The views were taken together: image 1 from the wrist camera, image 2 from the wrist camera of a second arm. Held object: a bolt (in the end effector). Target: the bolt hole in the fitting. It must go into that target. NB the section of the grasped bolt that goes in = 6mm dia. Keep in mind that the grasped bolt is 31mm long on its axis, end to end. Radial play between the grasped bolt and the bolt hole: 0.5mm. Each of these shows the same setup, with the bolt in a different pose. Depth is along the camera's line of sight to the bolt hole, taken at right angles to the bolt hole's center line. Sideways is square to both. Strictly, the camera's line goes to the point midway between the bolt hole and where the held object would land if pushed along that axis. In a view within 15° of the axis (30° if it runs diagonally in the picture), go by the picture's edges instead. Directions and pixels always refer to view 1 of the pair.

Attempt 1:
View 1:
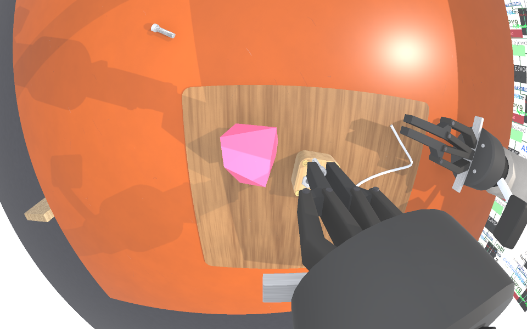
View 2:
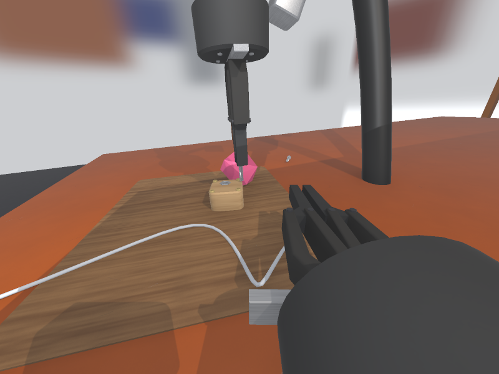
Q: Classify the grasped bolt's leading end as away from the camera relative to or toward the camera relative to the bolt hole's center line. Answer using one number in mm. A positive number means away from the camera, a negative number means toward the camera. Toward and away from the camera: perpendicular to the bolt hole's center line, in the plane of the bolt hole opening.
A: -19.5
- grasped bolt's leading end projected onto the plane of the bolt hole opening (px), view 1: (314, 160)

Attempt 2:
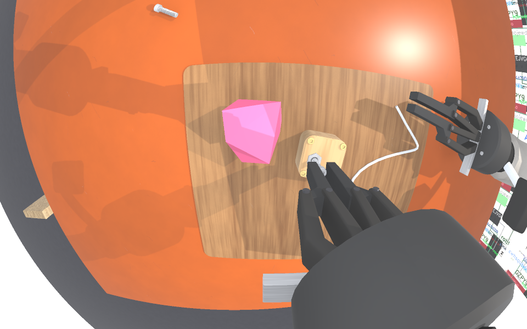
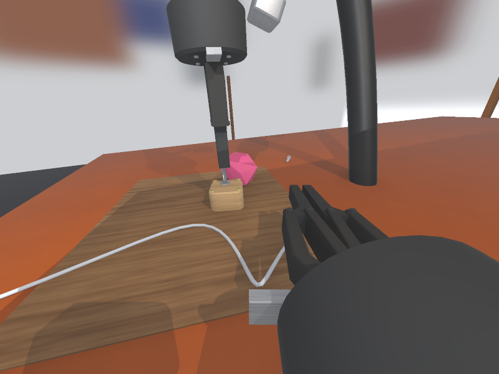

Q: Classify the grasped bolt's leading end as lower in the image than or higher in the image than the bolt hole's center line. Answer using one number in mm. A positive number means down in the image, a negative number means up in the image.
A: 0.0
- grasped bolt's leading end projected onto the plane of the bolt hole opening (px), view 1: (314, 160)

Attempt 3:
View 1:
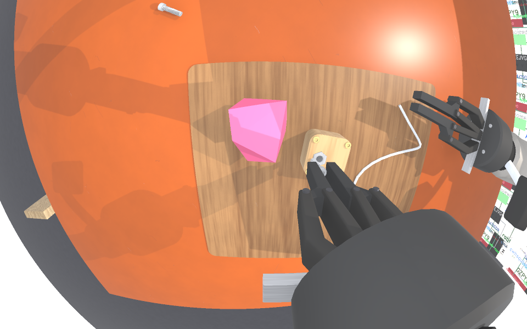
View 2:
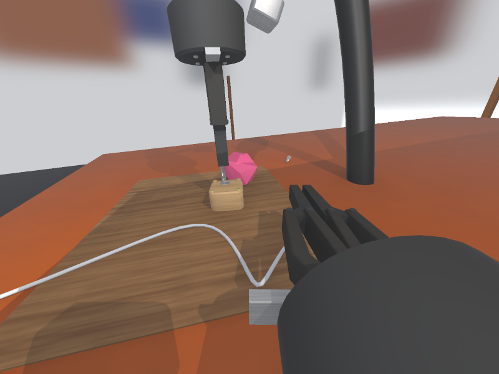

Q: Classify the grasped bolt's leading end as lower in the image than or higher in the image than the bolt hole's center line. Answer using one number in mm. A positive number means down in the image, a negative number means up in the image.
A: +1.1
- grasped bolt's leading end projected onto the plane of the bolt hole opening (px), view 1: (312, 160)
